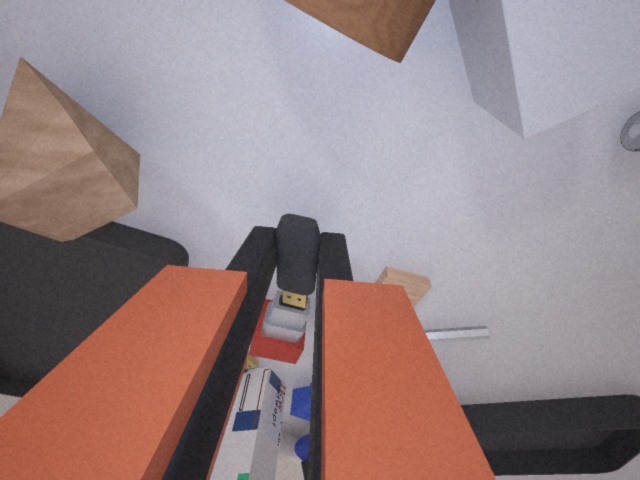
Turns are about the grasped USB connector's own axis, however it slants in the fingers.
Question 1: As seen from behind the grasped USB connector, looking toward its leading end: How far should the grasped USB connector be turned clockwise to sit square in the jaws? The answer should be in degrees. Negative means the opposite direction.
-12

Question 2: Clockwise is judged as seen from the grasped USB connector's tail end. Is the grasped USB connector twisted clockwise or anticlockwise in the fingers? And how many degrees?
12 degrees clockwise

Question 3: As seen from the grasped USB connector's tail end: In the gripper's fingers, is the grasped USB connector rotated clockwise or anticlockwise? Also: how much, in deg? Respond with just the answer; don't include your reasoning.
12 degrees clockwise

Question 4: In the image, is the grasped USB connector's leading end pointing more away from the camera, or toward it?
Away

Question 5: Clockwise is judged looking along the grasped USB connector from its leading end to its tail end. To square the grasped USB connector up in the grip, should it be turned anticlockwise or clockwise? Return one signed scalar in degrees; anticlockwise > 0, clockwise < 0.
-12
